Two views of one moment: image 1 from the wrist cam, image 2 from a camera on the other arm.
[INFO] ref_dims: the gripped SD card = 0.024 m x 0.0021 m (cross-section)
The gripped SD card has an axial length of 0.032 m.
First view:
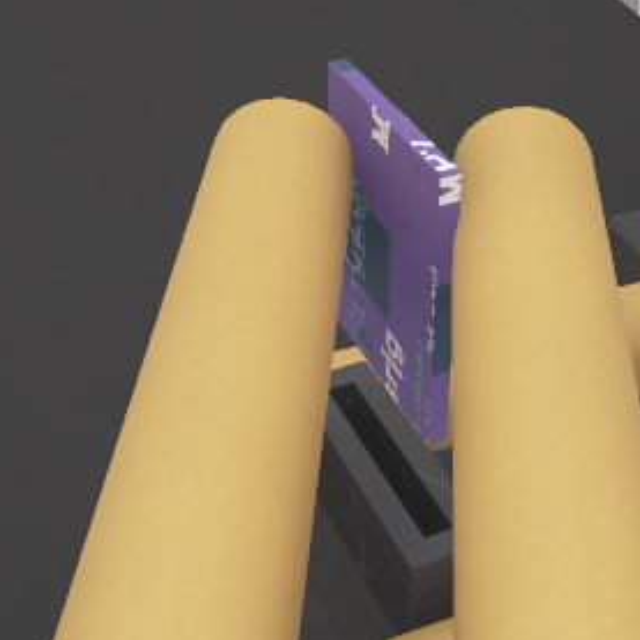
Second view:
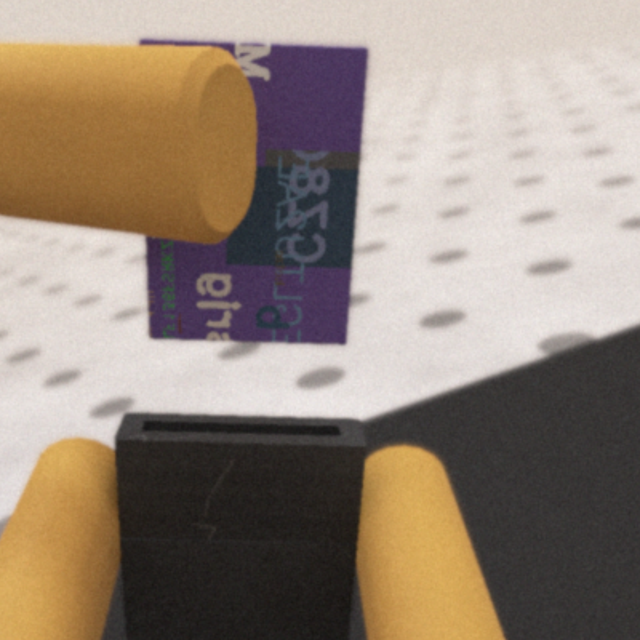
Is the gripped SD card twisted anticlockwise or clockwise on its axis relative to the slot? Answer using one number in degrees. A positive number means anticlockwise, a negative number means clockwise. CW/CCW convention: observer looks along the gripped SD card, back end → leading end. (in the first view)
0
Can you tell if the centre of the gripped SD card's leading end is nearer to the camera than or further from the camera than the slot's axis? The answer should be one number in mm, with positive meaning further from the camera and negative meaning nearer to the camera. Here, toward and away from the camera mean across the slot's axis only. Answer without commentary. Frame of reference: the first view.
1
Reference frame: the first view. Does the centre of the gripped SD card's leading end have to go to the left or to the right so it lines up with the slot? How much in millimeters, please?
0 mm
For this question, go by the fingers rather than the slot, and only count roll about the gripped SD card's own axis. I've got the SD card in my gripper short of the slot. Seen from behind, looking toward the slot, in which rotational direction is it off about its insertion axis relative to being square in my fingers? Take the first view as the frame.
Counter-clockwise
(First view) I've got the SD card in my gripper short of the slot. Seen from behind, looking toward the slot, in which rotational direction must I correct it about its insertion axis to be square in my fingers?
Clockwise
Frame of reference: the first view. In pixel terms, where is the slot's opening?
(386,454)
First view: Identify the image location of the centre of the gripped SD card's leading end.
(385,372)
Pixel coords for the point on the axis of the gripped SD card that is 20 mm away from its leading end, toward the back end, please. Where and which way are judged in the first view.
(388,218)
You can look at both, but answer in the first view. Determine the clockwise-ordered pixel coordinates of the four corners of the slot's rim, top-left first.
(327,389), (353,381), (453,527), (424,538)
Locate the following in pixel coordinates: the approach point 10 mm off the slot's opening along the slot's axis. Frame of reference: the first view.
(387,387)
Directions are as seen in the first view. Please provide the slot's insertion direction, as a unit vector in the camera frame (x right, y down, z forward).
[-0.03, 0.84, 0.54]
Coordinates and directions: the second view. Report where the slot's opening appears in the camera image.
(241,428)
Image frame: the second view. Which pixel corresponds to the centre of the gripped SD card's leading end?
(248,340)
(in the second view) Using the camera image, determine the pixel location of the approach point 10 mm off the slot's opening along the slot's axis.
(242,353)
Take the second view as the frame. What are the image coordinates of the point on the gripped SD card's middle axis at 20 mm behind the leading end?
(251,165)
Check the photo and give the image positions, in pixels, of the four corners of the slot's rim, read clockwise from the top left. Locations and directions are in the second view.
(144,420), (338,426), (341,436), (140,430)
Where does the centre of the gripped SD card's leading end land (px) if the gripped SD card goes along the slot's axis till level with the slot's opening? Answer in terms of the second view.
(246,428)
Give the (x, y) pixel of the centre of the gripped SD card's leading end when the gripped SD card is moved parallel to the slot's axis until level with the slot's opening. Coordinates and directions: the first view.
(384,450)
